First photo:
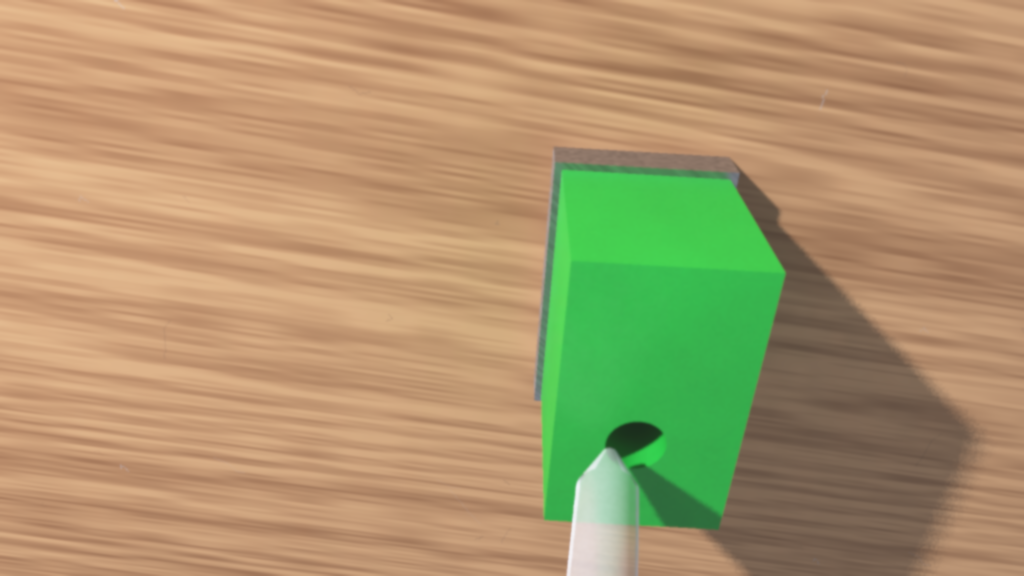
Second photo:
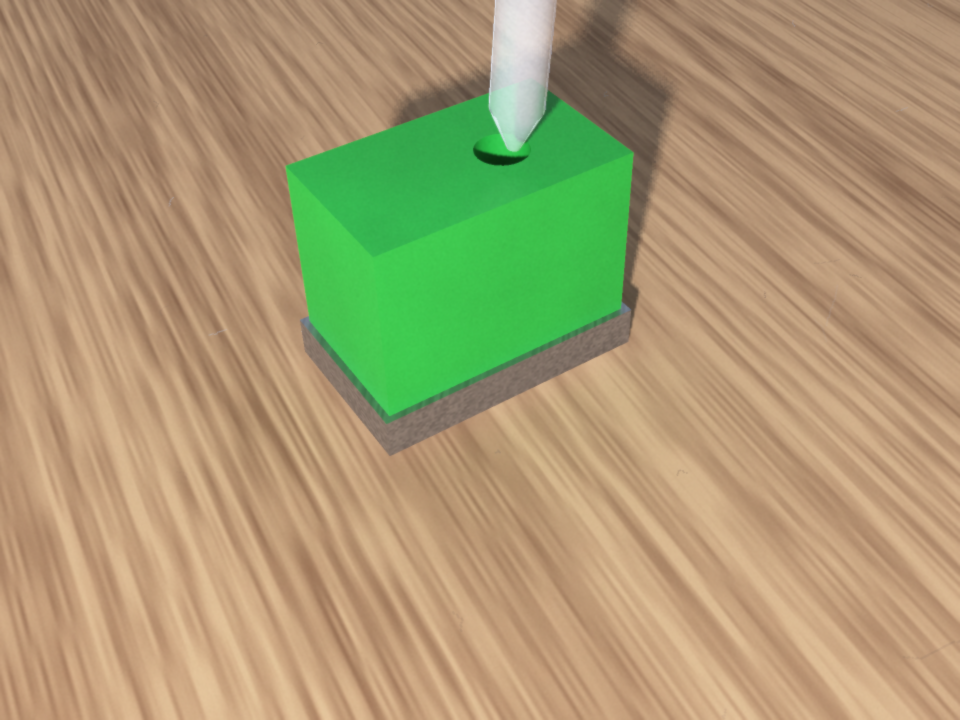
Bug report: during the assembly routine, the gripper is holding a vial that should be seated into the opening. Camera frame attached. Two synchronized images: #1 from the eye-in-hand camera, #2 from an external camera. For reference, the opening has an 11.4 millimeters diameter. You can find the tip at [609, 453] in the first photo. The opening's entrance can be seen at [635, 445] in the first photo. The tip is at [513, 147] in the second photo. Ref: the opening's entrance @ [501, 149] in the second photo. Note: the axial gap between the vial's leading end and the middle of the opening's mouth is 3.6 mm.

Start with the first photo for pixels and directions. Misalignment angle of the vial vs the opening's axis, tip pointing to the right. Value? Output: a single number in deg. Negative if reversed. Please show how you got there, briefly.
Tip at [609, 453]
20 mm back along its center line: [604, 537]
If it were straight, that would be at [621, 539]
The difference has a component of 15.6 px to the left
At about 6.3 px/mm, that's 15.6 / 6.3 = 2.5 mm
Its rear end leans asin(2.5 / 20) = 7° that way, so its tip points to the right
So: 7
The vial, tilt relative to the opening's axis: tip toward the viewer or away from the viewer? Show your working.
Tip at [609, 453]
20 mm back along its center line: [604, 537]
If it were straight, that would be at [621, 539]
The difference has a component of 3.4 px toward the viewer
At about 4.47 px/mm, that's 3.4 / 4.47 = 0.8 mm
Its rear end leans asin(0.8 / 20) = 2° that way, so its tip points away from the viewer
So: away
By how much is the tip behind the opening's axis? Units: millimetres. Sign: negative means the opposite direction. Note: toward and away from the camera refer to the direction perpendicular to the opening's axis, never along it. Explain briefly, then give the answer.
The first photo: tip at [609, 453], opening at [635, 445]
The second photo: tip at [513, 147], opening at [501, 149]
Let g be the gap along the axis, d the offset away from the first photo's camera, and s the offset to the right in the first photo
s ≈ -4.9 mm
In the first photo it looks 0.8 mm out along the axis: 0.66 g + 0.75 d + 0.02 s = 0.8
In the second photo it looks 2.2 mm across the axis (right is positive): 0.68 d - 0.74 s = 2.2
Solving: g = 3.7 mm, d = -2.1 mm
So: -2.1
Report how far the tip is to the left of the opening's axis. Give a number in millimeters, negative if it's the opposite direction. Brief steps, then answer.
Tip at [609, 453], opening at [635, 445]
Gap along the axis ≈ 3.6 mm
Pushed straight in, it lands at [608, 440]
Its miss has a component of 26.5 px to the left
Scale that way ≈ 5.42 px/mm
Offset = 26.5 / 5.42 = 4.9 mm
So: 4.9
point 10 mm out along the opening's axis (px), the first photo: [642, 483]
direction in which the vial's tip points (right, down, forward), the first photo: [0.15, -0.48, 0.87]
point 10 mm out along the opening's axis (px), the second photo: [501, 104]
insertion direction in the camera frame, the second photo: [0.02, 0.73, 0.68]
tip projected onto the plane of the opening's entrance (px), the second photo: [513, 163]
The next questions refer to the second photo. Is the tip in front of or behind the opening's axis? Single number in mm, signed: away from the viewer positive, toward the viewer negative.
-4.8
